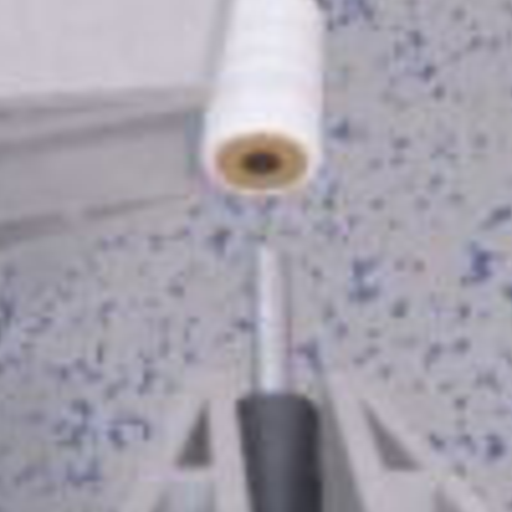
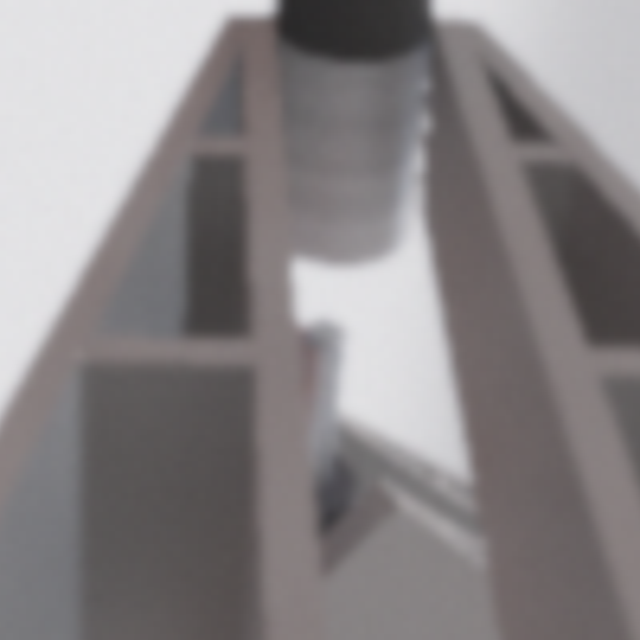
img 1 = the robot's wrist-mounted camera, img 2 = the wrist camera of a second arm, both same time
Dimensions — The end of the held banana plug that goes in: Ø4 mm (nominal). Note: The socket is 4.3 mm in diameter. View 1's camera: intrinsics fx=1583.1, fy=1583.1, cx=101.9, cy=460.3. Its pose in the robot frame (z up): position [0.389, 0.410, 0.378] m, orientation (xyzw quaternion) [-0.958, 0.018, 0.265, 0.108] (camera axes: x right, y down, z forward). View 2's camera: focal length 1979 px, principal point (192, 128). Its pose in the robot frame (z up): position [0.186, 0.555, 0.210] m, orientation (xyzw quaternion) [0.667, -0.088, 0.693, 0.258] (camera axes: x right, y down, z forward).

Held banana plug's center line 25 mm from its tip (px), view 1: (274, 478)
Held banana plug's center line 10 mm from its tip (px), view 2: (315, 414)
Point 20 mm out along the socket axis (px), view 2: (322, 415)
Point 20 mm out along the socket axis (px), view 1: (255, 329)
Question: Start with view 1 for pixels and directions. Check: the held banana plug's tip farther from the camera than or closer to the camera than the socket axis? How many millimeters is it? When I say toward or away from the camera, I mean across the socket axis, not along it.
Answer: Closer, 0.2 mm
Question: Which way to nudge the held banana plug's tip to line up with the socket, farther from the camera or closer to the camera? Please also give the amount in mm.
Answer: Farther, 0.2 mm
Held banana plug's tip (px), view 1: (269, 253)
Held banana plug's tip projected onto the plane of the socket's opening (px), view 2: (332, 219)
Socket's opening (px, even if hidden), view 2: (336, 227)
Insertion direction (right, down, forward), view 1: [0.07, -0.90, 0.43]
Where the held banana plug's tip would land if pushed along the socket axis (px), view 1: (272, 161)
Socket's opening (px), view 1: (261, 162)
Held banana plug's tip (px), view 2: (324, 327)
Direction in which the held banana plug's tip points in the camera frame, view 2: [0.04, -0.82, -0.57]
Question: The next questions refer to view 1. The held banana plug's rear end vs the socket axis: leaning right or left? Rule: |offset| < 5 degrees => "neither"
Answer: neither
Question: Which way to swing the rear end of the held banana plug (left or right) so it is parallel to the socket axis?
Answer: Left
